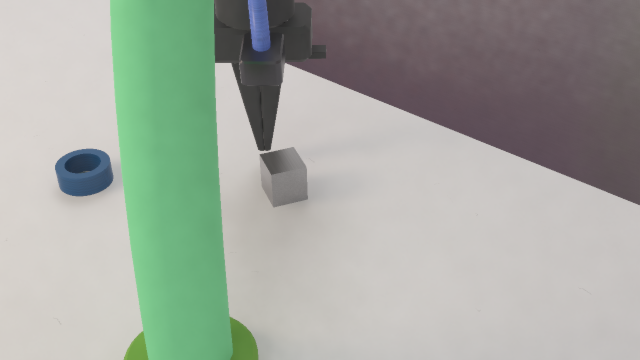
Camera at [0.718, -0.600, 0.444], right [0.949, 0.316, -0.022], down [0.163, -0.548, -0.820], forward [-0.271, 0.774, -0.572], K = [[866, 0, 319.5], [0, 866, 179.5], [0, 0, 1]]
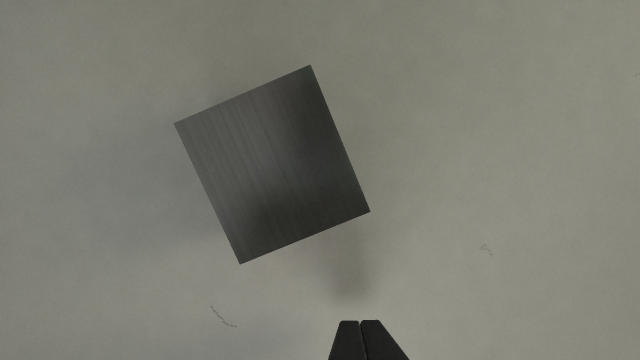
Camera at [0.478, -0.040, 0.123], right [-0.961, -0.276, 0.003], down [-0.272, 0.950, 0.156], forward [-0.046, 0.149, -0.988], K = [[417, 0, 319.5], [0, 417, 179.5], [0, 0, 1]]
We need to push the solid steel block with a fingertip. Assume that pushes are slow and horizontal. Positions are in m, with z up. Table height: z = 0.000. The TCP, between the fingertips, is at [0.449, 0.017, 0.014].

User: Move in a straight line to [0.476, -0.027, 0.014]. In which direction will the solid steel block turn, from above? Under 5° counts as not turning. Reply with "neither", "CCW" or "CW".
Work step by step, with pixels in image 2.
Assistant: The push goes from [359, 337] to [312, 163].
In image 2, it goes mostly up.
The center of mass is at [280, 159].
The push's line passes right of the center of mass.
Pushing up, right of the center of mass, turns it counterclockwise.
Answer: CCW

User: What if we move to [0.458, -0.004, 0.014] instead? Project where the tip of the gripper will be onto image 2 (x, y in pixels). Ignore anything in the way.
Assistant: [350, 261]
